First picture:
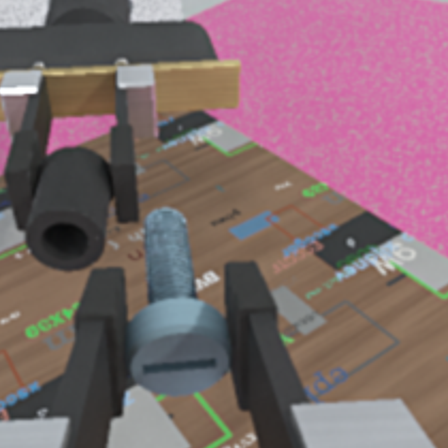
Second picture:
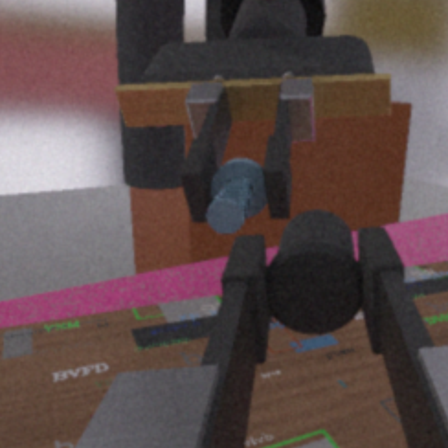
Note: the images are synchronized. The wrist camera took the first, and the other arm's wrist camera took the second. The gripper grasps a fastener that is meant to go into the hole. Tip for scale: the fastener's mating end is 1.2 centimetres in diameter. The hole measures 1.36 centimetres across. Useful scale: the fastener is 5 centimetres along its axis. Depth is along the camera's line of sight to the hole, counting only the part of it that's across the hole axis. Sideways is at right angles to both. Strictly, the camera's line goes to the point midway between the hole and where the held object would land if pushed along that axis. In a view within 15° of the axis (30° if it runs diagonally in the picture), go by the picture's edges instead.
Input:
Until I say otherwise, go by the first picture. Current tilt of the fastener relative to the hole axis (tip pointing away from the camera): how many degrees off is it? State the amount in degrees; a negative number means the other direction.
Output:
-1.4
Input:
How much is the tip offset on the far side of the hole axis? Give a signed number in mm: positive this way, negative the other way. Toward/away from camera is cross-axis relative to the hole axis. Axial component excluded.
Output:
-13.3
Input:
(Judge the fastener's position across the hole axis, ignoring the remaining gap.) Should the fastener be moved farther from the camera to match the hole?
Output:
Yes
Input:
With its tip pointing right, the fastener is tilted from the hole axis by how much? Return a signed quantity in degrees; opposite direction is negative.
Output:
-3.0
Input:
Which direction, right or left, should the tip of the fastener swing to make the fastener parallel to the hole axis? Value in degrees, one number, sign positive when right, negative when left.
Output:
+3.0
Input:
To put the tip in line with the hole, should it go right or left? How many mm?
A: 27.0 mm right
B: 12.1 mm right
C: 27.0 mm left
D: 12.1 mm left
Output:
C
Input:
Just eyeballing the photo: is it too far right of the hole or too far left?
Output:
It's too far right.
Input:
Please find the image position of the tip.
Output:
(164, 224)
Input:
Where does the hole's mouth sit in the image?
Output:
(65, 241)
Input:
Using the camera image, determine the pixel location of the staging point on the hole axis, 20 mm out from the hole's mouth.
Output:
(56, 287)
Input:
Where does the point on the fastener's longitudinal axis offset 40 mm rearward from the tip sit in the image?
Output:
(176, 332)
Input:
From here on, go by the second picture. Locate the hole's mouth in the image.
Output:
(317, 244)
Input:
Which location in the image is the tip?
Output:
(225, 217)
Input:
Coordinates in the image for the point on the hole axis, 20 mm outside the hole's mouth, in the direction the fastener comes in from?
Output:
(318, 224)
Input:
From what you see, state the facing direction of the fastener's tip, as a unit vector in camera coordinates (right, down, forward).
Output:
[0.07, 0.33, -0.94]
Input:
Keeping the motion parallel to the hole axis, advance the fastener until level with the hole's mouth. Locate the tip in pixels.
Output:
(221, 222)
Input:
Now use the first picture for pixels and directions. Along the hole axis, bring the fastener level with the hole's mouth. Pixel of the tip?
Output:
(164, 213)
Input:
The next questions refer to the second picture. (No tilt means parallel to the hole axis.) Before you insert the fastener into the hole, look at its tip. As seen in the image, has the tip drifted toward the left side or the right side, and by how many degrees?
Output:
The right side, 1.8 degrees
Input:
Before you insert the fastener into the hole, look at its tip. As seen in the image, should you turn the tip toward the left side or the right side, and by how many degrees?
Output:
The left side, 1.8 degrees
